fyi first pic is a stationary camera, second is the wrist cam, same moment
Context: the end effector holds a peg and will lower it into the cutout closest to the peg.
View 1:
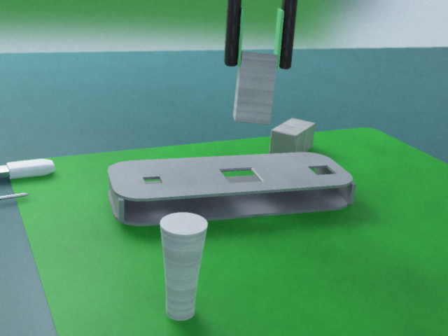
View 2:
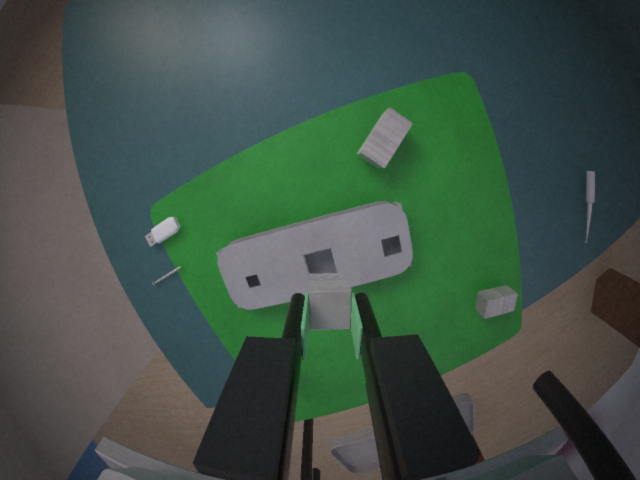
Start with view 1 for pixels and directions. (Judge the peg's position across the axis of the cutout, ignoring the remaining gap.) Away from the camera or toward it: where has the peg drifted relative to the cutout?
Toward it

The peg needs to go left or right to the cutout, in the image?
Left

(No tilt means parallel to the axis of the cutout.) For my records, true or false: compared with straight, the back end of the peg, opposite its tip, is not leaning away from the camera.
False

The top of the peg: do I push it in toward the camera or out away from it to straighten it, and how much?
In toward the camera, 11 degrees
